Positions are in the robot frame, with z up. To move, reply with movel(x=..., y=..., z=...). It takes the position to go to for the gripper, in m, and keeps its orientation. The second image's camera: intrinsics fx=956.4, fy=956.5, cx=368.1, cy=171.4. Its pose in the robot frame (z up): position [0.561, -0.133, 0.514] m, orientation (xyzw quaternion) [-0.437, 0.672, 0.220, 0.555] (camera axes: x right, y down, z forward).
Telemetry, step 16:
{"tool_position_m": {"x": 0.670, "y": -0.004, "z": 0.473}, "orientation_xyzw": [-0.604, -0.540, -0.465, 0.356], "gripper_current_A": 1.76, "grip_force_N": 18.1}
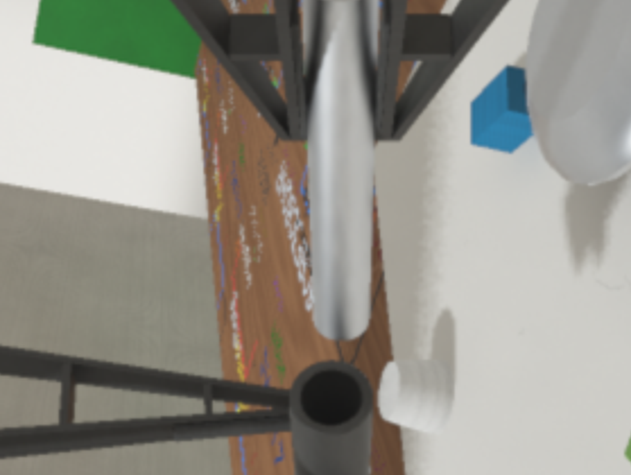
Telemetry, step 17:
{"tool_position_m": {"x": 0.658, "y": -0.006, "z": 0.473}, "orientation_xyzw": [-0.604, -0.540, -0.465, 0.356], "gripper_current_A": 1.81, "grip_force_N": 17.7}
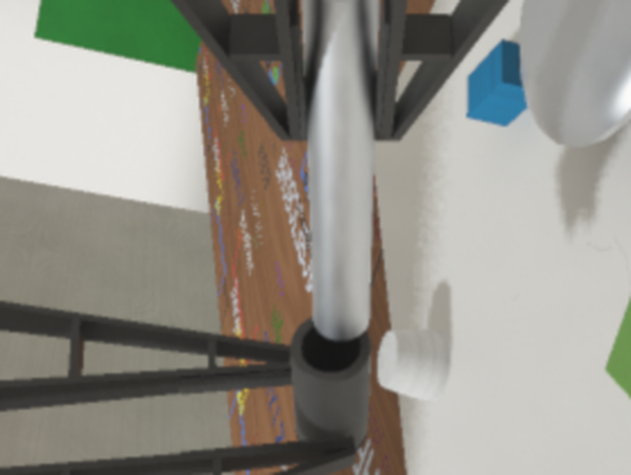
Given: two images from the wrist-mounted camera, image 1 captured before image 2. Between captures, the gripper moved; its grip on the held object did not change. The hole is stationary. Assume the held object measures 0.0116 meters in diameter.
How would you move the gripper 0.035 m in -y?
movel(x=0.658, y=-0.041, z=0.473)
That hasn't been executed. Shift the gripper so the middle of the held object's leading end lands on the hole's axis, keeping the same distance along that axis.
movel(x=0.652, y=-0.006, z=0.475)
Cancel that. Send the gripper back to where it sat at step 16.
movel(x=0.670, y=-0.004, z=0.473)
